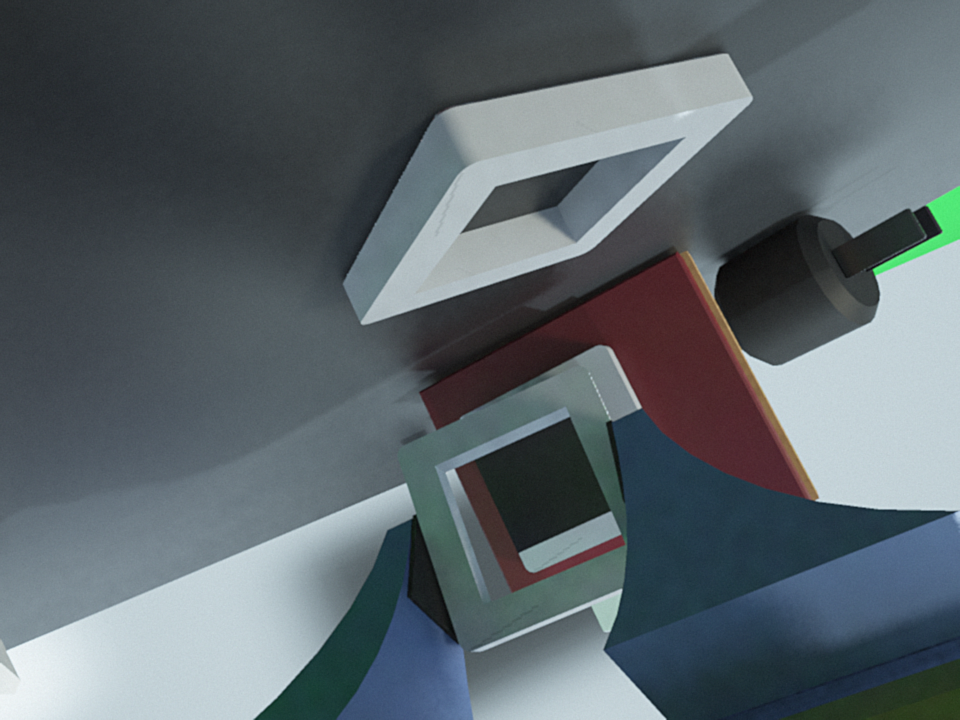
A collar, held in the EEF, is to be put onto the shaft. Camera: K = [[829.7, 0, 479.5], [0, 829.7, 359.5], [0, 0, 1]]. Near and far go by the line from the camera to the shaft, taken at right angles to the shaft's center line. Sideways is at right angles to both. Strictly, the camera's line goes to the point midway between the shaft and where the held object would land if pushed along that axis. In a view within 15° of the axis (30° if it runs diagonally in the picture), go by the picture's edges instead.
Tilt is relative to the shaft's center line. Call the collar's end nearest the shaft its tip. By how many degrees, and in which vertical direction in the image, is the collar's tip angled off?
15° down

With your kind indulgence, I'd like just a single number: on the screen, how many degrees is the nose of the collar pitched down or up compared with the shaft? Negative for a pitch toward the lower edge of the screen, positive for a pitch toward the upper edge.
-15°

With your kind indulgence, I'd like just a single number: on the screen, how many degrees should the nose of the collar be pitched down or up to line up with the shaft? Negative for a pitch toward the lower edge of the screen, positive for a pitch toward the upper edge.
+15°

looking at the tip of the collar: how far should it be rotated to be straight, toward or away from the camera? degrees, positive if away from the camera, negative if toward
-11°

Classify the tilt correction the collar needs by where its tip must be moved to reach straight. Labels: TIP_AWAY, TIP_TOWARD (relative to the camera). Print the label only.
TIP_TOWARD

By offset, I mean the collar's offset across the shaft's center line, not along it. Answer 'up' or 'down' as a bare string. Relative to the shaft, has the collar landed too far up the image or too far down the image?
down

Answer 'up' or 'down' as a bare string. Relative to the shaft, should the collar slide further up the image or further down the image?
up

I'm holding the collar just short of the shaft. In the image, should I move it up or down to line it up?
up
